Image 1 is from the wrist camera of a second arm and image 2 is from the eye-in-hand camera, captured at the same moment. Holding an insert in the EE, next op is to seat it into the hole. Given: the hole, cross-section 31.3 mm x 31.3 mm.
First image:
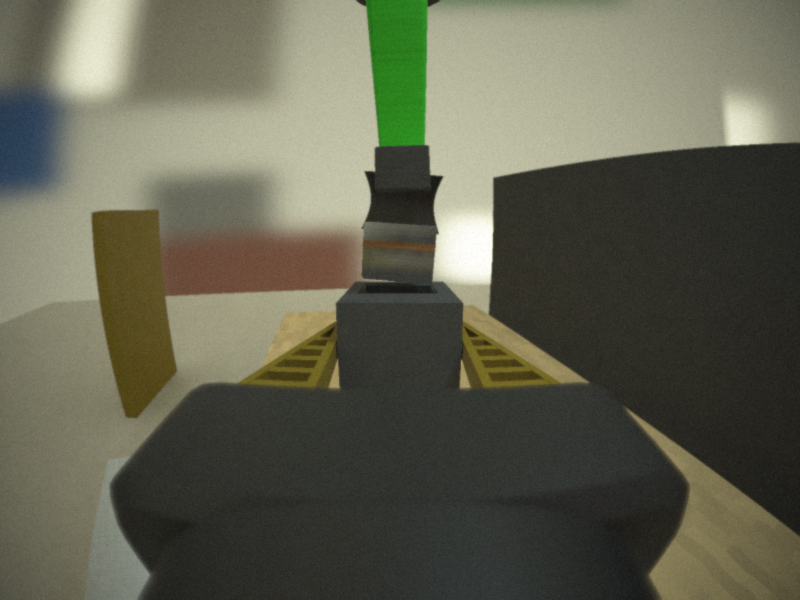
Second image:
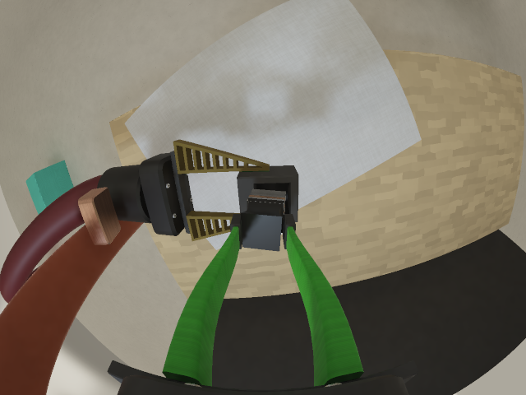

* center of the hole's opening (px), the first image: (397, 287)
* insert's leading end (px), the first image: (399, 273)
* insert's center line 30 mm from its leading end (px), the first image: (403, 204)
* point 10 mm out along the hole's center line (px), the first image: (397, 265)
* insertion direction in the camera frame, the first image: [0.00, 0.98, 0.17]
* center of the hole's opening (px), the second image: (272, 200)
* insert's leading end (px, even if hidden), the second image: (268, 204)
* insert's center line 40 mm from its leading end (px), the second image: (261, 230)
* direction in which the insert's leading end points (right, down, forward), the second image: [0.16, -0.45, 0.88]
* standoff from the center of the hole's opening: 6.9 mm
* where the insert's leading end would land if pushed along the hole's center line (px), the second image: (268, 201)
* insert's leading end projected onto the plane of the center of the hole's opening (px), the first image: (399, 288)
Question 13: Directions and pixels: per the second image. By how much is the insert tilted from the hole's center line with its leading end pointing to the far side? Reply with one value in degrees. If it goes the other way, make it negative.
-4
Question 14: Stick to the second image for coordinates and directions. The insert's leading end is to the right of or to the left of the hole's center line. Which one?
left
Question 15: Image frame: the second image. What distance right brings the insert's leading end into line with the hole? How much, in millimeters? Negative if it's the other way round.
3.6
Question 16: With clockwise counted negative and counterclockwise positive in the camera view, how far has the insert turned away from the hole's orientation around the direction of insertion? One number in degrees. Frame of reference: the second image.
-4°
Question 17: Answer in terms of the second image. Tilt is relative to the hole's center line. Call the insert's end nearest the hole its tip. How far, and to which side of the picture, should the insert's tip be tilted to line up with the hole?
8° to the left
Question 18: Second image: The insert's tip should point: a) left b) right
a
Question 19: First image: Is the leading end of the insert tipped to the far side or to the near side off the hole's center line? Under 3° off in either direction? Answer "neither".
far side
